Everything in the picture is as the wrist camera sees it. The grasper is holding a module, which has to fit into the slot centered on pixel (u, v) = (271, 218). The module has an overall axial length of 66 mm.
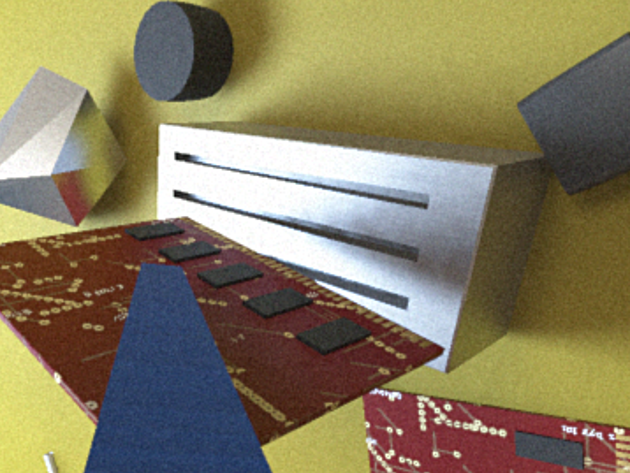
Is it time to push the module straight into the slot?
Not yet. Tilt the module's back end 3° toward the camera, pivoting on its leading end. Roll it 7° counterclockwise, as seen from its back end. Move the module 13.6 mm up in the image and 10.5 mm away from the camera. Then guide it straight in.
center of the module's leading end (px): [289, 271]
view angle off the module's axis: 42°
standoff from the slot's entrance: 10.8 mm
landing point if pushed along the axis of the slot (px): [317, 262]
